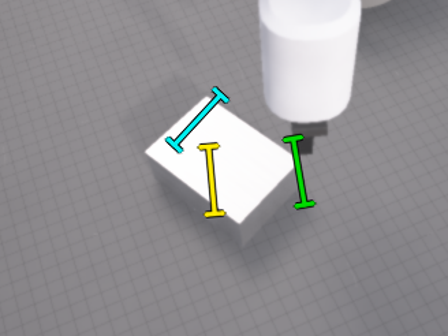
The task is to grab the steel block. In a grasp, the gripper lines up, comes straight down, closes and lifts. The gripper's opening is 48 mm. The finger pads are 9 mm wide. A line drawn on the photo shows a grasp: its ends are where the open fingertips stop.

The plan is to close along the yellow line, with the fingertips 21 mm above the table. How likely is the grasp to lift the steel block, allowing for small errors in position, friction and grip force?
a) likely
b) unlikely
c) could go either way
b
